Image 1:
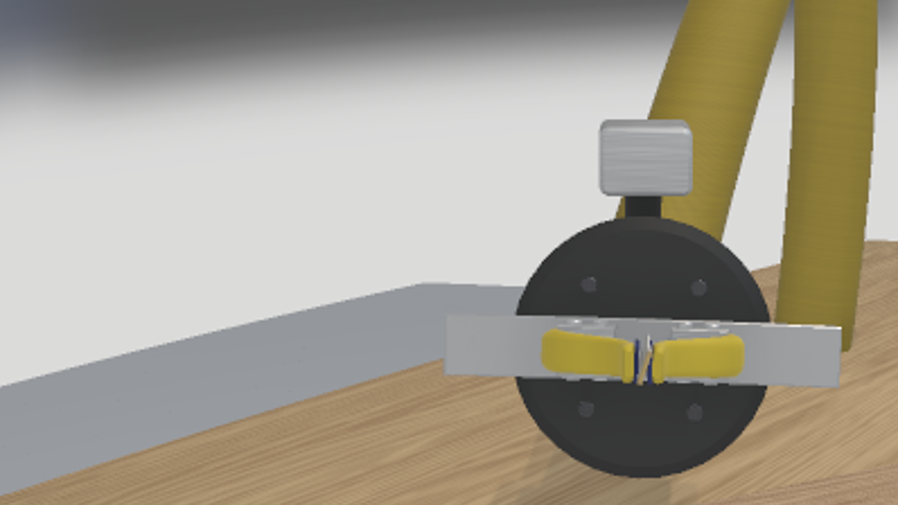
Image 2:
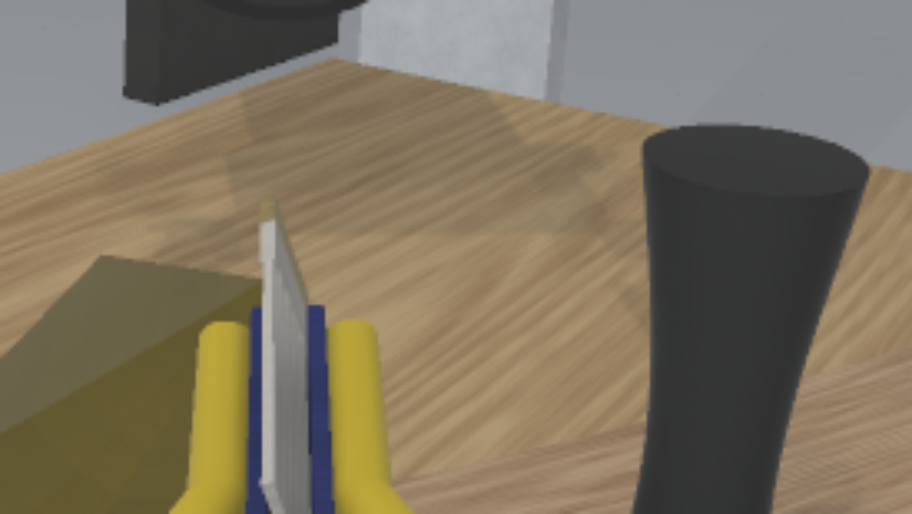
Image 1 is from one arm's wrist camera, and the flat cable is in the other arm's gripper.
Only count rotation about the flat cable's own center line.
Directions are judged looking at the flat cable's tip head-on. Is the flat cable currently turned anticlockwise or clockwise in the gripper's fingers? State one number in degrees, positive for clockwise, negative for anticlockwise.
16.4

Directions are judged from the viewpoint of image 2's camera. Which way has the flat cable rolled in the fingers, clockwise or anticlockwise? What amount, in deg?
16.4° anticlockwise

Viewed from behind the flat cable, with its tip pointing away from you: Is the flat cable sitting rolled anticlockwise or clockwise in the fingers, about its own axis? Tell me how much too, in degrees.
16.4° anticlockwise
